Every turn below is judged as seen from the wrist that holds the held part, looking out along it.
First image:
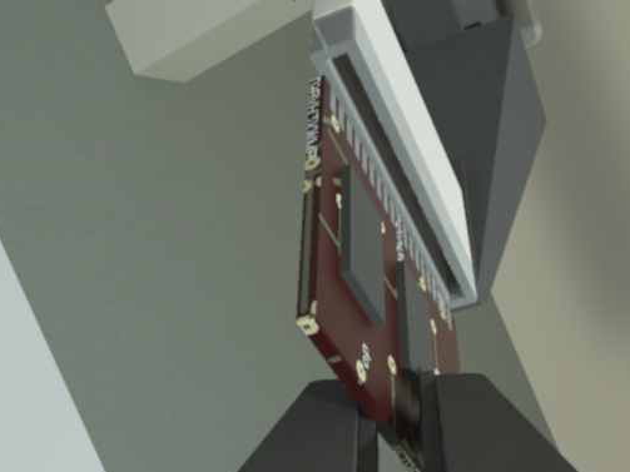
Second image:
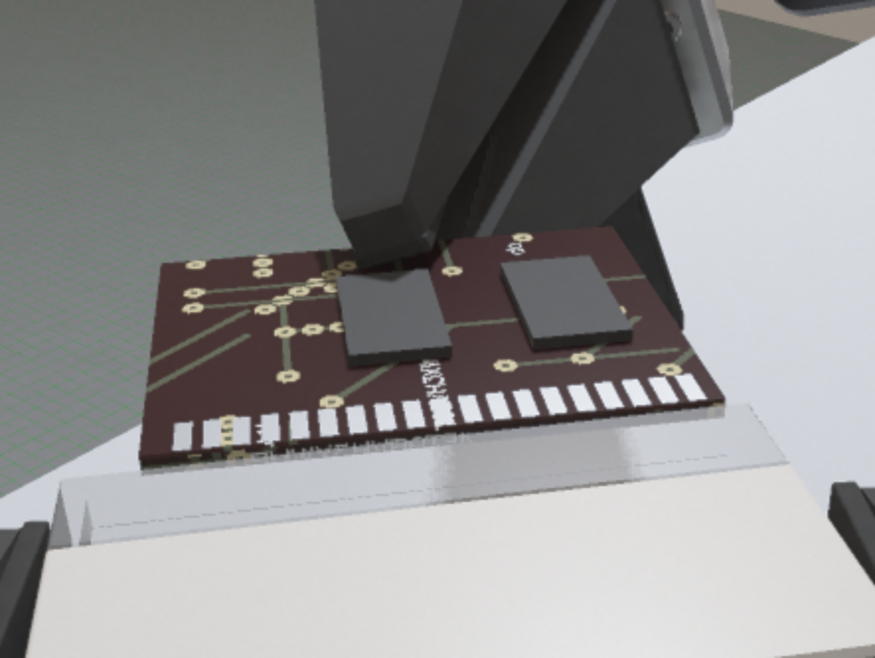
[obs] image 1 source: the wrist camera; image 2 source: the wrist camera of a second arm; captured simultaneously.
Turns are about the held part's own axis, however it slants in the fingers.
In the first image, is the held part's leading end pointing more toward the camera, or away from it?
Away
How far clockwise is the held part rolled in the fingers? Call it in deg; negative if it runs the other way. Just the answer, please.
-20
